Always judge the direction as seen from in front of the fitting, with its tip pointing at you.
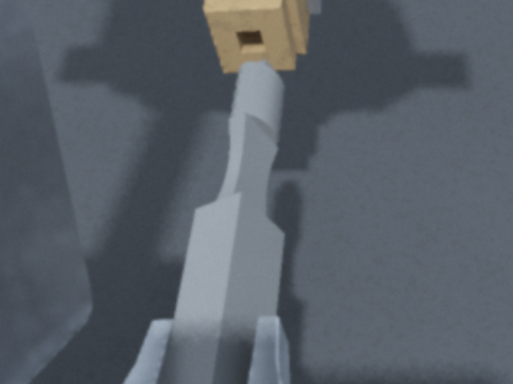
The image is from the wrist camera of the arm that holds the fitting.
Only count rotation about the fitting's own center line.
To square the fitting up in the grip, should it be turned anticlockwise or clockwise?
anticlockwise
